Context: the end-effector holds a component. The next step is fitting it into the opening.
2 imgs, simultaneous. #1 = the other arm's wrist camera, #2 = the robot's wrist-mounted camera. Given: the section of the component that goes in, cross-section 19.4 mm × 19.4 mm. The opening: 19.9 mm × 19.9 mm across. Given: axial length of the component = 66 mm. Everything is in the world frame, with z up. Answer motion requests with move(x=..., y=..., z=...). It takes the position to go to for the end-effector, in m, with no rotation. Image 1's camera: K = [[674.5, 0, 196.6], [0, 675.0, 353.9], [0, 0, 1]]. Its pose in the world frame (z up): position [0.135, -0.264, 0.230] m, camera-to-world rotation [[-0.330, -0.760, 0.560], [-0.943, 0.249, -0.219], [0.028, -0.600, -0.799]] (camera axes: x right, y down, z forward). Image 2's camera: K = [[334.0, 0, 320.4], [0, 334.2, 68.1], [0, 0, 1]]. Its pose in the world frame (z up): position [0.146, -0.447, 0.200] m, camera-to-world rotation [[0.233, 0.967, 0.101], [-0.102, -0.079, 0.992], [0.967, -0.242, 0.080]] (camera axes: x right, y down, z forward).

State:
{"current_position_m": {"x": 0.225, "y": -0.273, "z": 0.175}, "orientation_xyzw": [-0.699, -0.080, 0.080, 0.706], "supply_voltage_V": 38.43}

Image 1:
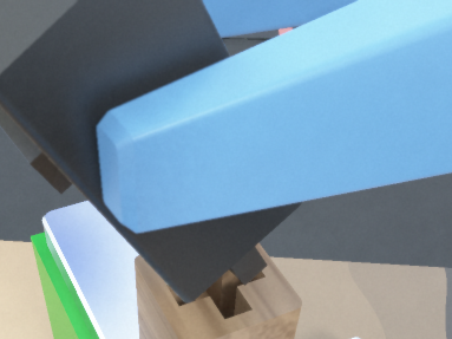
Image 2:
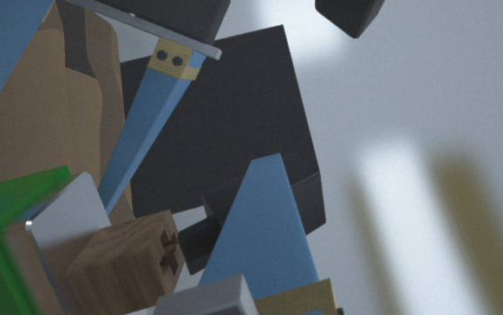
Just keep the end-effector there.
move(x=0.225, y=-0.273, z=0.175)
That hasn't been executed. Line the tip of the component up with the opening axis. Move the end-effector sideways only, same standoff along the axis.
move(x=0.224, y=-0.270, z=0.175)
